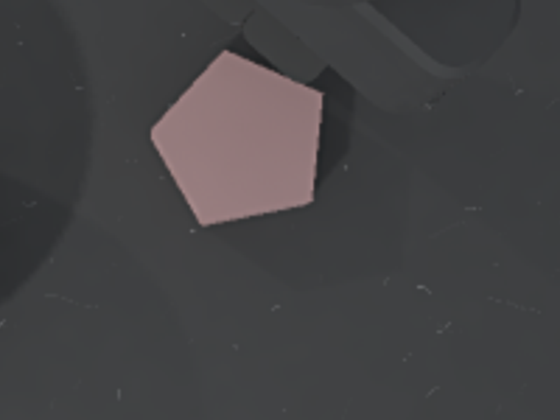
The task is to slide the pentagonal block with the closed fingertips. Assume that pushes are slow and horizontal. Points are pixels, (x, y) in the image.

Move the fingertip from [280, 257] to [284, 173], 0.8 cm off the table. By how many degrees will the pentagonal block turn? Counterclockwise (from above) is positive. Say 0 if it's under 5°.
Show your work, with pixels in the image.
In the image, it goes mostly up.
The center of mass is at [240, 142].
The push's line passes right of the center of mass.
Pushing up, right of the center of mass, turns it counterclockwise.
Answer: 32
